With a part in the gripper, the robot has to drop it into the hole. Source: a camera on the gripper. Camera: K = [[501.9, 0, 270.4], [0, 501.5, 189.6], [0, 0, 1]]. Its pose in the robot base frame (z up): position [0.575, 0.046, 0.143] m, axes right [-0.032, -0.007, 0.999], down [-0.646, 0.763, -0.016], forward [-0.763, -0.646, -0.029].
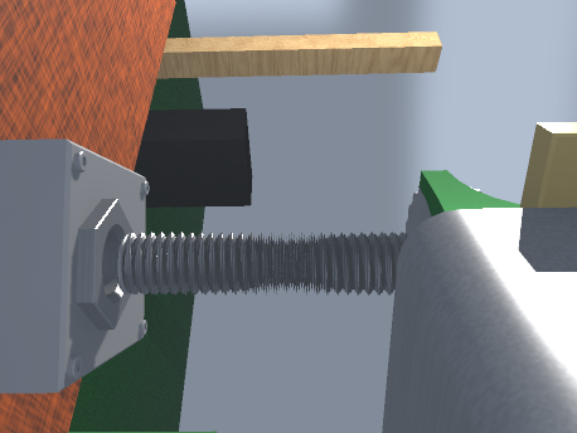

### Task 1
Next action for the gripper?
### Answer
It's lined up and straight, so push it straight in.
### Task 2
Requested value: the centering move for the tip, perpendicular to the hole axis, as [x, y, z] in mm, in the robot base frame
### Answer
[0.0, -0.1, 0.0]
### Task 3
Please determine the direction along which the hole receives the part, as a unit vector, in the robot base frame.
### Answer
[0.00, 0.00, -1.00]
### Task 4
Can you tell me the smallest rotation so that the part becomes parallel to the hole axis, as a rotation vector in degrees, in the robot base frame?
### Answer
[1, 0, 0]
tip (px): (126, 263)
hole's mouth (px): (116, 263)
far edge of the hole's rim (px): (126, 263)
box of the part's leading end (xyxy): [116, 235, 134, 292]
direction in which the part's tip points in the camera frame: [-1.00, 0.00, 0.03]
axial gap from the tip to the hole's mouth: 3 mm
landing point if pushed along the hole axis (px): (116, 263)
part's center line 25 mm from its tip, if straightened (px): (204, 262)
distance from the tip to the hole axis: 0 mm
